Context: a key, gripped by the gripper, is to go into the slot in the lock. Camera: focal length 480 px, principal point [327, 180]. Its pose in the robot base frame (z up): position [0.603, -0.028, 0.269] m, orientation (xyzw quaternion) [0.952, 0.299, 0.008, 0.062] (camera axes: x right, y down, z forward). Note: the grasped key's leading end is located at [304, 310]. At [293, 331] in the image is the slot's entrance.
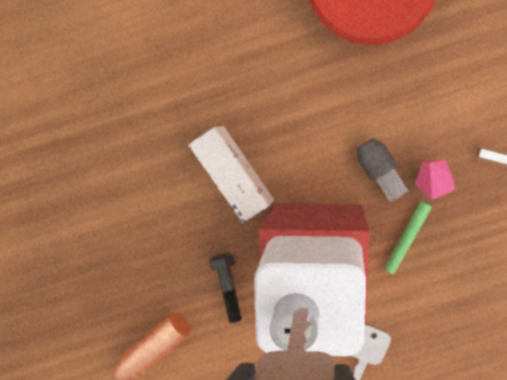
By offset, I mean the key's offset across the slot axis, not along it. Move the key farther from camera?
Yes
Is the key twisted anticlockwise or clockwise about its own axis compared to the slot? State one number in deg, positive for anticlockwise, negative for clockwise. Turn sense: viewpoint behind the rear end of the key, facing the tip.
0.6
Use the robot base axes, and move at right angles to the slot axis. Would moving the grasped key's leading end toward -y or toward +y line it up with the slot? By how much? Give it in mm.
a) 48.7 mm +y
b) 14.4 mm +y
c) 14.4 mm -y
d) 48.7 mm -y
c
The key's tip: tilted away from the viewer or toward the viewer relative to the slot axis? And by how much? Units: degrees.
0.0°
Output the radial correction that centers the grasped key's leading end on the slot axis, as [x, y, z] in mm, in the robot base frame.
[4.1, -14.4, -1.8]
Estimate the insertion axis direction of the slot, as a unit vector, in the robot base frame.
[-0.07, 0.10, -0.99]
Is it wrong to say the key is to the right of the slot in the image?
No
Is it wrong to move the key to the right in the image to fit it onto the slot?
Yes
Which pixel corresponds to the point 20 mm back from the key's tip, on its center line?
[299, 344]
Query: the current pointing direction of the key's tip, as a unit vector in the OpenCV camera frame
[0.02, -0.24, 0.97]
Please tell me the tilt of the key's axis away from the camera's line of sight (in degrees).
29.6°
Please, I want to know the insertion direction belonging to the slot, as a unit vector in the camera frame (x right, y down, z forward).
[0.02, -0.24, 0.97]
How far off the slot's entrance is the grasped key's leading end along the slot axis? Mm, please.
10.4 mm
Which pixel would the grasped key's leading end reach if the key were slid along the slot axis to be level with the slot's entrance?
[306, 295]
